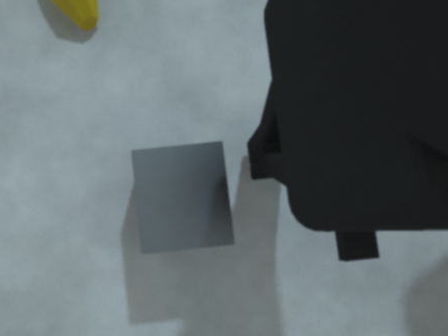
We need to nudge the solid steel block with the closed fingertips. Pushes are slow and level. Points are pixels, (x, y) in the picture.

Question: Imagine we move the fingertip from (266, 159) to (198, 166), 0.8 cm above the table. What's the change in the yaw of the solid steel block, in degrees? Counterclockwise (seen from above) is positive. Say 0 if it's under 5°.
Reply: 15
